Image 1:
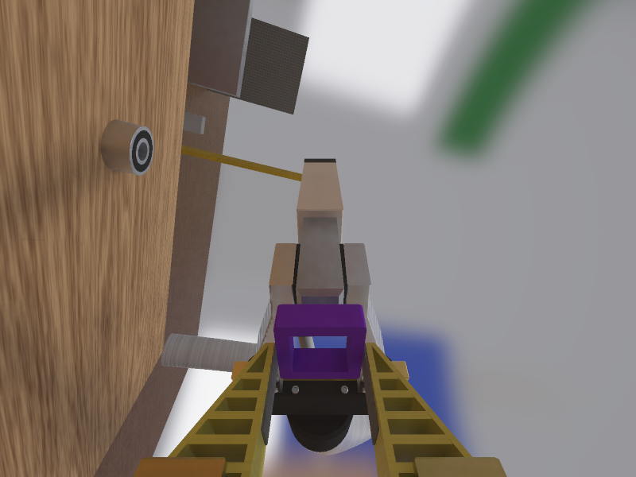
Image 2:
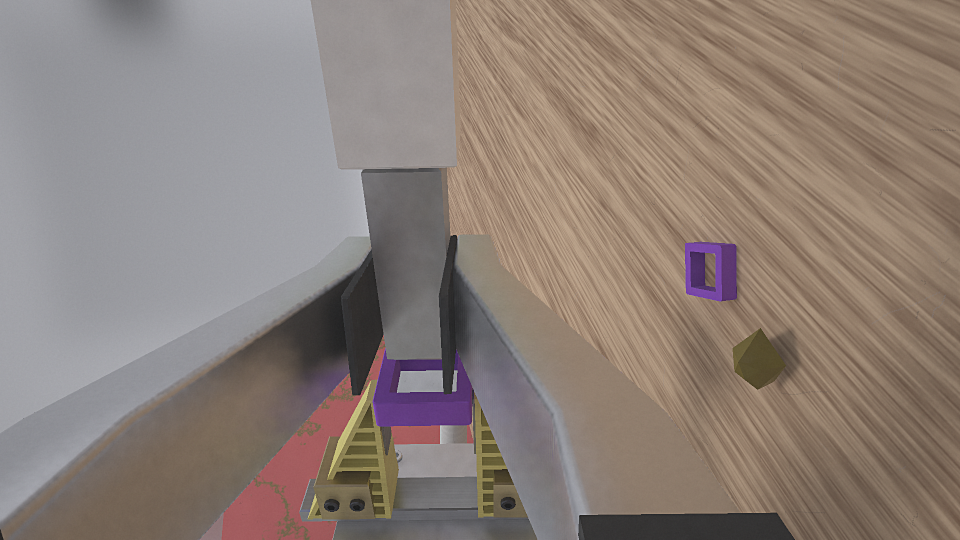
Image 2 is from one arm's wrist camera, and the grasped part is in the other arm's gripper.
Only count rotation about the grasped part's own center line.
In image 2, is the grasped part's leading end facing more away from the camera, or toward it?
Toward
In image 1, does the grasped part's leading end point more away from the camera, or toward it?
Away
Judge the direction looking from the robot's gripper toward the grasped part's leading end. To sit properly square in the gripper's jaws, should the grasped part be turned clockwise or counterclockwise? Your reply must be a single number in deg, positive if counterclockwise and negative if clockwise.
0
